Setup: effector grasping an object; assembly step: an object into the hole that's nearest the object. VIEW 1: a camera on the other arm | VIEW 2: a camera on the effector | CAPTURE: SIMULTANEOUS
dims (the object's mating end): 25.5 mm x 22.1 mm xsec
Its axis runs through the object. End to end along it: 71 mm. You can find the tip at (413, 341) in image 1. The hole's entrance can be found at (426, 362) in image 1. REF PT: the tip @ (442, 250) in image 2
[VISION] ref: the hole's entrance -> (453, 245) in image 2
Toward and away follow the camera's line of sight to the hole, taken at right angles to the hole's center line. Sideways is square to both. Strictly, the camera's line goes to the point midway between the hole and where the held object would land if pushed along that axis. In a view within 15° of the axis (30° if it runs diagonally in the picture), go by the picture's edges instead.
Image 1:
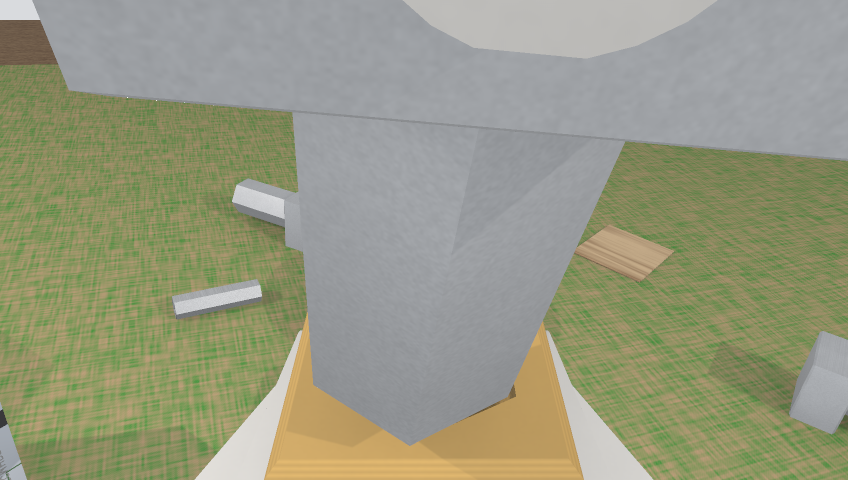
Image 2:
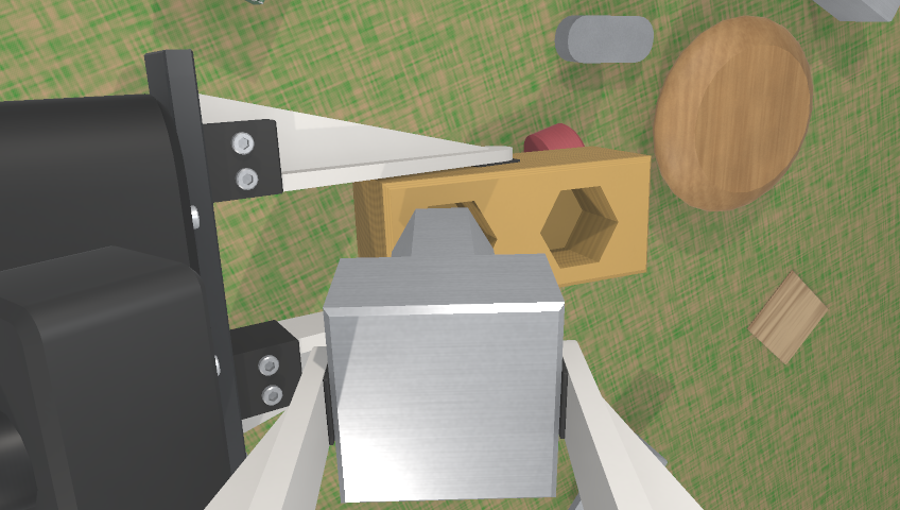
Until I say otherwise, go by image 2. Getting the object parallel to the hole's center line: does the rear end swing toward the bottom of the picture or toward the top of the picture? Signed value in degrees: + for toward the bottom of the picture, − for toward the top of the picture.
-17
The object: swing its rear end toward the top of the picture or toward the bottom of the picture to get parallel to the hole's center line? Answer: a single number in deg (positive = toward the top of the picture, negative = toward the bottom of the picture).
+17
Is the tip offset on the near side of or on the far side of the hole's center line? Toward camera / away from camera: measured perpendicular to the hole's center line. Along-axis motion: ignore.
Near side
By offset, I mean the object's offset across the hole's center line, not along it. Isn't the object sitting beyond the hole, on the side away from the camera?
No
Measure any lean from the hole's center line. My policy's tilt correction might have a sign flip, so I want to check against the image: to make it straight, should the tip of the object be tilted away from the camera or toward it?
The tip should be tilted toward the camera.
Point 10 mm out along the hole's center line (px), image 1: (426, 301)
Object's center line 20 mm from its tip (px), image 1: (431, 236)
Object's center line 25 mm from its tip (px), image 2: (443, 291)
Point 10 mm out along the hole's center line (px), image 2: (468, 254)
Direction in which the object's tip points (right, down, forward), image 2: [-0.02, -0.36, 0.93]
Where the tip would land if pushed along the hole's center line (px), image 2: (430, 242)
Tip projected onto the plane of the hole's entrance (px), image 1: (413, 395)
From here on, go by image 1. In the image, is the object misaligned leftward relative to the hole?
Yes
